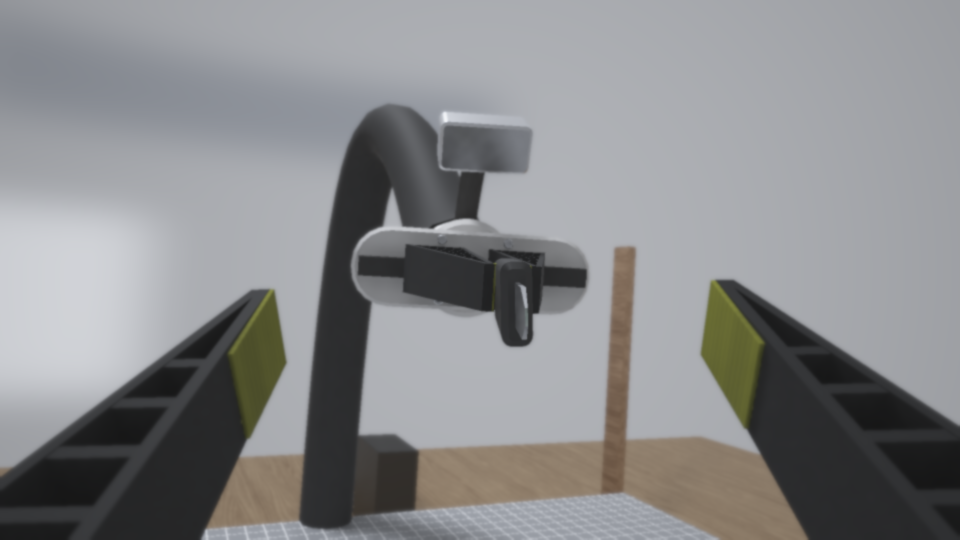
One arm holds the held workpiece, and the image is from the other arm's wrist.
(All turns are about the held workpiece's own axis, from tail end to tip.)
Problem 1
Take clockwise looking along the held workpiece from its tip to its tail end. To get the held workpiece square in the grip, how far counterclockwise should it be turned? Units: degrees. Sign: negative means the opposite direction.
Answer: -4.8
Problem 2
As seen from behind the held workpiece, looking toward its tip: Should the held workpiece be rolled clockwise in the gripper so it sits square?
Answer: no
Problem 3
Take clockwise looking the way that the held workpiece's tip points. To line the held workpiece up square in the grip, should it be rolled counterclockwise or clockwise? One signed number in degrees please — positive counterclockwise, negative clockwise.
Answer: 4.8
